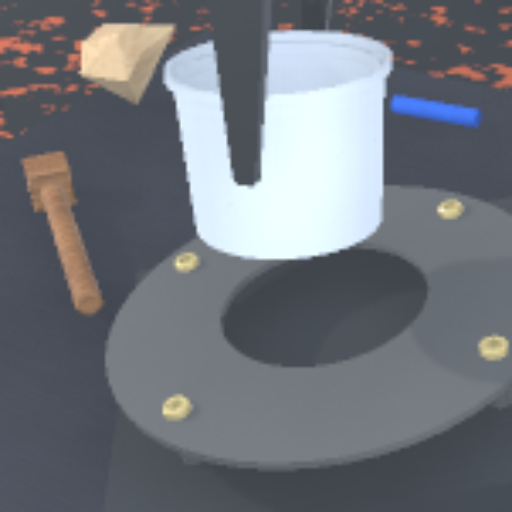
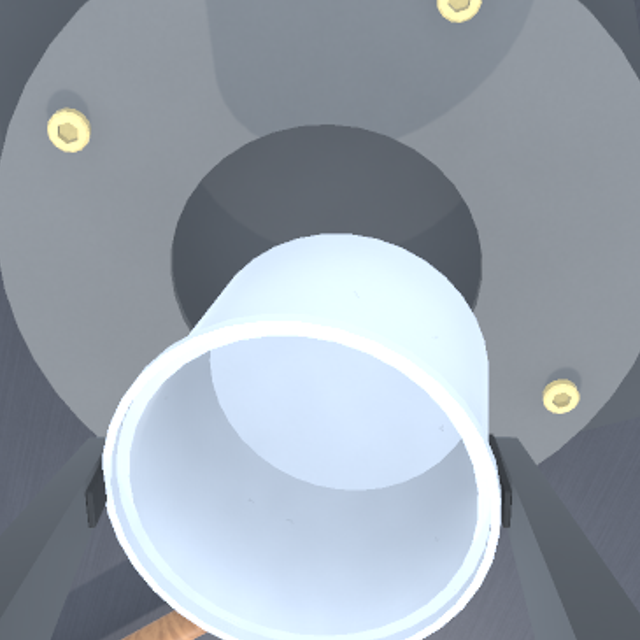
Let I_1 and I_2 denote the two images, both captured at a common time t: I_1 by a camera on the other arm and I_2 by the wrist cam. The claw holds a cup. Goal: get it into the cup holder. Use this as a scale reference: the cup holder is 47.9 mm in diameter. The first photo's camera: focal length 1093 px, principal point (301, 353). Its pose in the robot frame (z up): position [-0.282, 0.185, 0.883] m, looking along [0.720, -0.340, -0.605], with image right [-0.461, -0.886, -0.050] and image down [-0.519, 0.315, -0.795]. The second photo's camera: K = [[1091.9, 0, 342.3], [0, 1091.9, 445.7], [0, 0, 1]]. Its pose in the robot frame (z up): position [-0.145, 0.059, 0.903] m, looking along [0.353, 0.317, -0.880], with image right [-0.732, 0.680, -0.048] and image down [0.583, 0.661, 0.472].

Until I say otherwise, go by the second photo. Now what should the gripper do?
Tilt the cup's tail end 9° right and 6° away from the camera, pivoting on its leading end. Then slide it straight in.
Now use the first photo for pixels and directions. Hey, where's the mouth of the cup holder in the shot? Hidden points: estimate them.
(323, 300)
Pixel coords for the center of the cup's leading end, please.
(289, 218)
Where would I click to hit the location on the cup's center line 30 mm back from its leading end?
(279, 80)
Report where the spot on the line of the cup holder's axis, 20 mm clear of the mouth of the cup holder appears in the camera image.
(305, 226)
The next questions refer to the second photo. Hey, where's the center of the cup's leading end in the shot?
(344, 371)
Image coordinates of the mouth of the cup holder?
(326, 276)
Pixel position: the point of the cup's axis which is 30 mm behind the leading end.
(303, 487)
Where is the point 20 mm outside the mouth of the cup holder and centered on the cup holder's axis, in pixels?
(324, 344)
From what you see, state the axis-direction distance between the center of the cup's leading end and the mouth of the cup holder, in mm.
23.6 mm
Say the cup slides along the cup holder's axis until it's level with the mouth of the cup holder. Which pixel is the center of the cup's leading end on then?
(344, 289)
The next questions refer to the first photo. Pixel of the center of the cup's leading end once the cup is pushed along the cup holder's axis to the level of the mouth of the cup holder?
(311, 307)
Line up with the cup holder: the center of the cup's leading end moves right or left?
right
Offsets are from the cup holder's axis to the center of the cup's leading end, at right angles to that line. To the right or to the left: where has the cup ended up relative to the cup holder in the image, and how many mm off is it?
To the left, 3.0 mm
